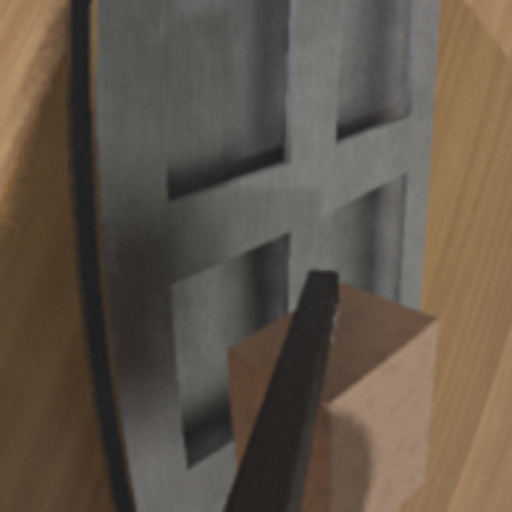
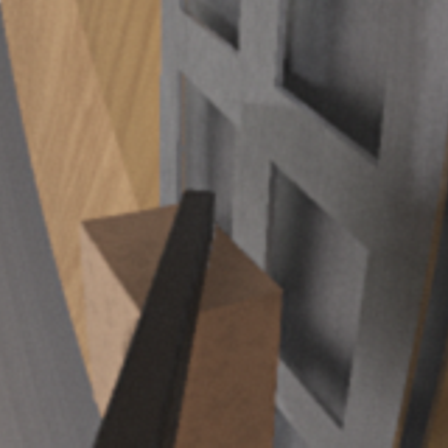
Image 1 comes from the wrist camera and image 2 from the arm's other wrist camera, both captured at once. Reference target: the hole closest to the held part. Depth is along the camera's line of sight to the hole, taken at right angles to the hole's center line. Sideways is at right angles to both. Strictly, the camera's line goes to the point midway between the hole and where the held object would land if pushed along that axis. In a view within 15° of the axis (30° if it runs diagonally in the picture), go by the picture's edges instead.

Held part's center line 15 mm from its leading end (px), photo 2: (154, 359)
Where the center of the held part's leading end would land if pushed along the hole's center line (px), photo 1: (219, 367)

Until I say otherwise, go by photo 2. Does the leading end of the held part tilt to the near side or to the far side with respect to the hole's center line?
Far side

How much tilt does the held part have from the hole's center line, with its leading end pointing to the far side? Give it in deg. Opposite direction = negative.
3

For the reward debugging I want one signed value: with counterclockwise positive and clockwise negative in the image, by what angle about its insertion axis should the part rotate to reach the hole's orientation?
-2°

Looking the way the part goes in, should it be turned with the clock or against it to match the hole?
With it
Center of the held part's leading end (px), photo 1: (290, 403)
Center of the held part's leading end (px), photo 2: (232, 338)
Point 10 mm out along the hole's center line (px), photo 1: (274, 371)
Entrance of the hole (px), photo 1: (237, 353)

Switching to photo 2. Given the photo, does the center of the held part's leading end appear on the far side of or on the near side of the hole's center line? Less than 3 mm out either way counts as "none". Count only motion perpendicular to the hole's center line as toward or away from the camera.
Near side

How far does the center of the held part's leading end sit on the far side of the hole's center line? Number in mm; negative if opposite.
-5
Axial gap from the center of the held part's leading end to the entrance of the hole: 18 mm
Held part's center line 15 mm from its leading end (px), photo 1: (353, 435)

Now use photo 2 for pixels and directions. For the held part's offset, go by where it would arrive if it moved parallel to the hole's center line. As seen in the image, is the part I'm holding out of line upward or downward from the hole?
downward

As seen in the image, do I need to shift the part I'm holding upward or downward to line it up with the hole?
upward

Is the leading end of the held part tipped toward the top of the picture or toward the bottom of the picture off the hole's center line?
Up

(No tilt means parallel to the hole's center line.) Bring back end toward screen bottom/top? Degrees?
Toward screen top, 2°
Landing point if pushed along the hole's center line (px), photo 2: (321, 312)
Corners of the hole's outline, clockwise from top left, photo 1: (171, 285), (289, 231), (289, 402), (187, 470)
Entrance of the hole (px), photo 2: (306, 299)
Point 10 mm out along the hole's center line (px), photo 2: (259, 312)

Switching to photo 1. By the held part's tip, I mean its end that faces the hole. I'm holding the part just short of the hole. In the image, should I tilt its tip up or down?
Down
